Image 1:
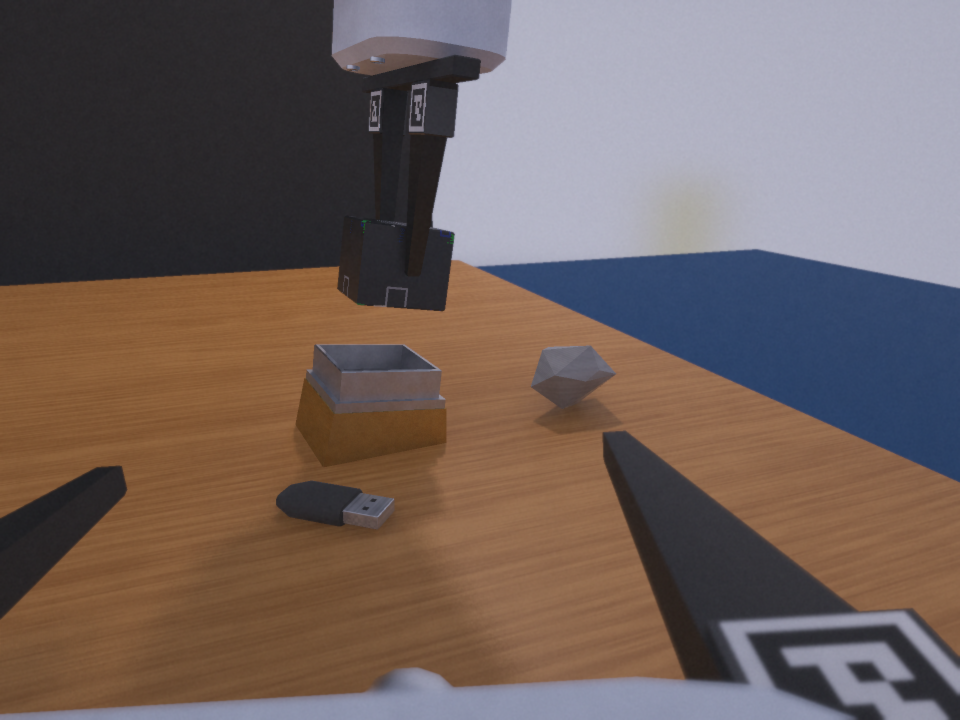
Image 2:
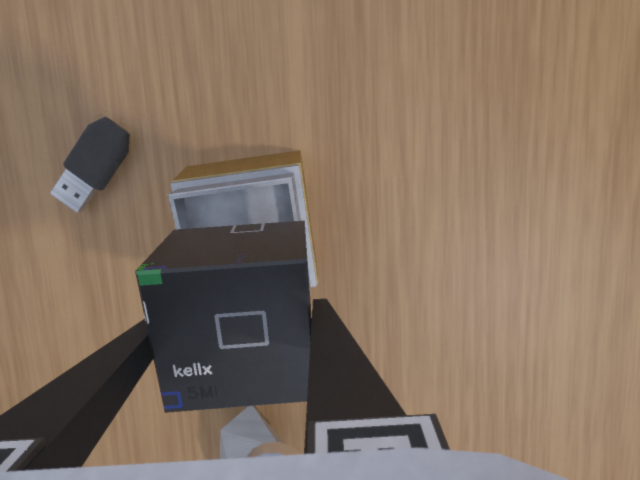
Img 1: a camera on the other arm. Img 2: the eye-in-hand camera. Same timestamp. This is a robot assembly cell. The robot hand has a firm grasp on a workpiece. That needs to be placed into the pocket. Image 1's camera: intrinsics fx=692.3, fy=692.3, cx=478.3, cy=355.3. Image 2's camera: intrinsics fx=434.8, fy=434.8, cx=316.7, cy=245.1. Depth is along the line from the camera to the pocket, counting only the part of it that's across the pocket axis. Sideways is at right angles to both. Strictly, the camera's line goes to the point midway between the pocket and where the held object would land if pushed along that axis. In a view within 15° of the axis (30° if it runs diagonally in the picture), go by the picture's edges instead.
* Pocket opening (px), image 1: [376, 356]
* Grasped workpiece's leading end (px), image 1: [389, 300]
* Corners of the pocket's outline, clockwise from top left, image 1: [319, 345], [402, 345], [436, 368], [344, 370]
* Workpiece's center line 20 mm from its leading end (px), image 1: [394, 250]
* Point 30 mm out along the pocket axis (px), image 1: [382, 281]
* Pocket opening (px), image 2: [241, 246]
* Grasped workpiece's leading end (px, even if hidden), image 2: [247, 283]
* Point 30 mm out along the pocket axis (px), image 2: [223, 280]
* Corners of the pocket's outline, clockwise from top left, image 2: [173, 199], [288, 183], [305, 290], [198, 304]
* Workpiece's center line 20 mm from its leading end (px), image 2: [237, 318]
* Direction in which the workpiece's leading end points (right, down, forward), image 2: [-0.04, -0.32, 0.95]
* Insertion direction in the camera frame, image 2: [-0.01, -0.29, 0.96]
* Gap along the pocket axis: 0.022 m
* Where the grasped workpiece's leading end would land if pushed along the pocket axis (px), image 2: [256, 258]
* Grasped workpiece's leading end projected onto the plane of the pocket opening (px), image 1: [384, 353]

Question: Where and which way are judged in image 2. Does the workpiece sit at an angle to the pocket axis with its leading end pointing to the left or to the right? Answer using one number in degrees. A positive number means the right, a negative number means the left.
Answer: -2

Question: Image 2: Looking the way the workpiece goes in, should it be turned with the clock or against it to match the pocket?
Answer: Against it

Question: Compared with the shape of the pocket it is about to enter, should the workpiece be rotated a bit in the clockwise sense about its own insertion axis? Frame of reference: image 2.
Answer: No

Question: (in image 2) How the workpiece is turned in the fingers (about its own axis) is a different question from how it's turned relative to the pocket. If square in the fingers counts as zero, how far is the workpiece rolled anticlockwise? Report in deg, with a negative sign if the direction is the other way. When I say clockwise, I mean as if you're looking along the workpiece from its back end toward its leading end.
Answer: -1

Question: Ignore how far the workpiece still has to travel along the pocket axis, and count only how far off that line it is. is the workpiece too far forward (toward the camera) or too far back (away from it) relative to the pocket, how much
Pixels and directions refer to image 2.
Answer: too far back, 2 mm

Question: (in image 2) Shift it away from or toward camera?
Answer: Toward

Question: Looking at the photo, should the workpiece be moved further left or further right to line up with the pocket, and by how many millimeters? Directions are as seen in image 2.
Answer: Further left, 6 mm

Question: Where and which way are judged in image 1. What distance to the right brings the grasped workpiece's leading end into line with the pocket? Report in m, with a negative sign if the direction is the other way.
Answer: -0.003
